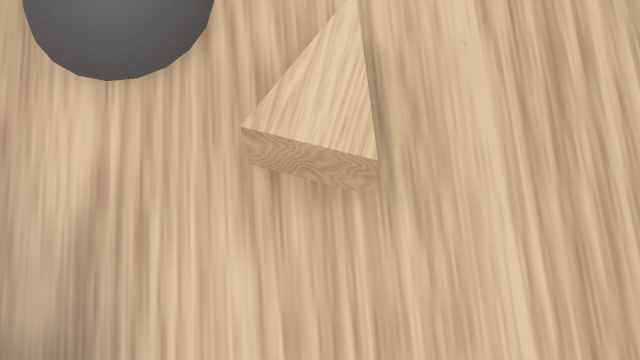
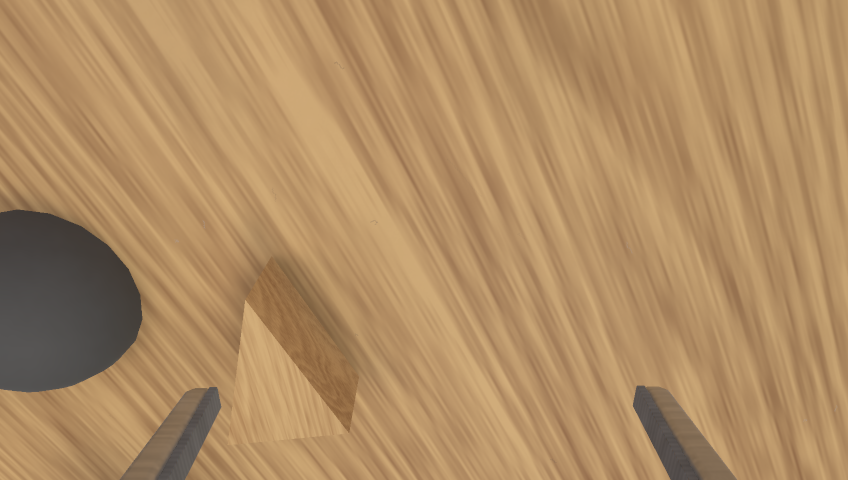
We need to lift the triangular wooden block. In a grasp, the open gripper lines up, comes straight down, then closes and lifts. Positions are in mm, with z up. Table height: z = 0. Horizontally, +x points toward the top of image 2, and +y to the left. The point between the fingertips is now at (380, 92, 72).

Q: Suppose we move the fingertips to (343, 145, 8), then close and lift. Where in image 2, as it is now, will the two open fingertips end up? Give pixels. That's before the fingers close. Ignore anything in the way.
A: (153, 359) and (412, 358)

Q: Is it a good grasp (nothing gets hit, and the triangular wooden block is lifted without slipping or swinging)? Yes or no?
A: Yes

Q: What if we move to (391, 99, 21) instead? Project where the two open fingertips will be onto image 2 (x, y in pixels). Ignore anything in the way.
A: (249, 257) and (557, 256)

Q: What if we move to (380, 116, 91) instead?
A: (68, 458) and (546, 457)

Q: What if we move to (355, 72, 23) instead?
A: (341, 357) and (626, 356)

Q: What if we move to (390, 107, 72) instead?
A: (147, 361) and (574, 359)

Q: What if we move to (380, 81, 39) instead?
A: (296, 318) and (628, 316)
